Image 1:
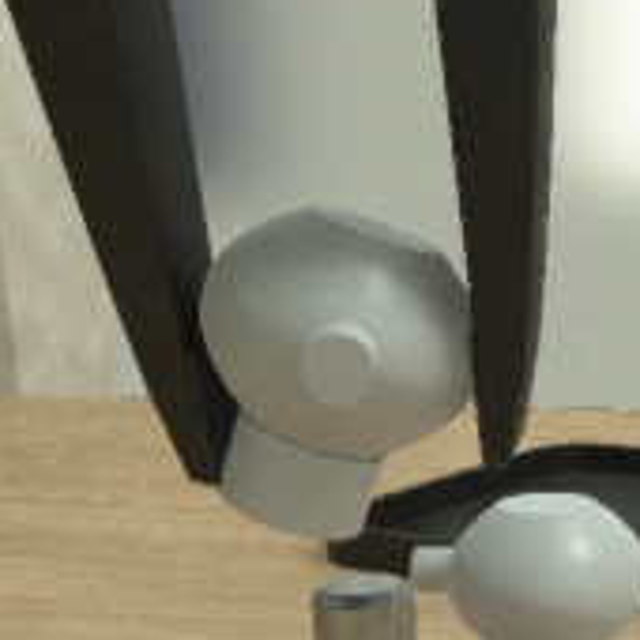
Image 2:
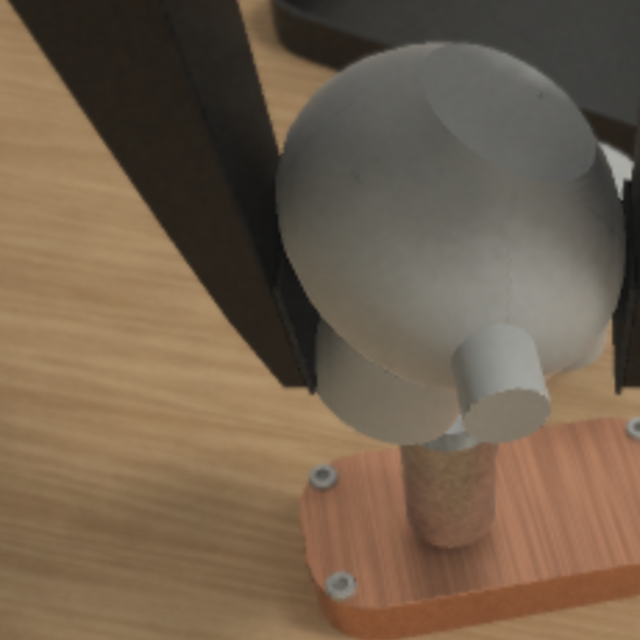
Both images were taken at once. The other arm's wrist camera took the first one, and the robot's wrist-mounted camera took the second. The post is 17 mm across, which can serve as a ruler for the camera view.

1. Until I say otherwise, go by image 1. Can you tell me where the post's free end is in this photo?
(361, 583)
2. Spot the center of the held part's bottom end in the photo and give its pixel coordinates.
(290, 508)
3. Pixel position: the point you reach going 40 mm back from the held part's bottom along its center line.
(367, 260)
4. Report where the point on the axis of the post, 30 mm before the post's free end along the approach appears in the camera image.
(350, 400)
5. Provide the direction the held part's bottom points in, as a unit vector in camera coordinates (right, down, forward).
[-0.34, 0.88, 0.32]
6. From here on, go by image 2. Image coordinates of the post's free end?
(447, 403)
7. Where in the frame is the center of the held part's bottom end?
(386, 380)
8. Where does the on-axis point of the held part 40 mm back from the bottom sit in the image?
(494, 148)
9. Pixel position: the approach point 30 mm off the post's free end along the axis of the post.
(442, 250)
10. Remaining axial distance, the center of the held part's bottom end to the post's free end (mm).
14.7 mm
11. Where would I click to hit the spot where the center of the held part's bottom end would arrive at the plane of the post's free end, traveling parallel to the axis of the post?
(393, 446)
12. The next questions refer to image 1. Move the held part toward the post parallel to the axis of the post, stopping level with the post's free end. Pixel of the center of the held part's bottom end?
(297, 599)
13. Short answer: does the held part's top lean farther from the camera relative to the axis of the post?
No
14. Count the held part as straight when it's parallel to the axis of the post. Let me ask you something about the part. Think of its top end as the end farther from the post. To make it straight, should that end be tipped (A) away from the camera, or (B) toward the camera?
A
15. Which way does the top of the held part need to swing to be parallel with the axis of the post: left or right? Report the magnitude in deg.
Left, 21 degrees
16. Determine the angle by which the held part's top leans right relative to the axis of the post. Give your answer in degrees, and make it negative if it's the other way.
21
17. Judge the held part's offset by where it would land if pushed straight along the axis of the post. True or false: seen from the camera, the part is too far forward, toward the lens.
True
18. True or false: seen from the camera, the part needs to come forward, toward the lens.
False
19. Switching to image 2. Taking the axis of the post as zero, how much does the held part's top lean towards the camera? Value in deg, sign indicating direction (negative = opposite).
3
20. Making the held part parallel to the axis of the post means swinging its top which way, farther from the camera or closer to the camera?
Farther
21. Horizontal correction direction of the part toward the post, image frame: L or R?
R
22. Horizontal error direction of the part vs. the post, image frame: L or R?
L
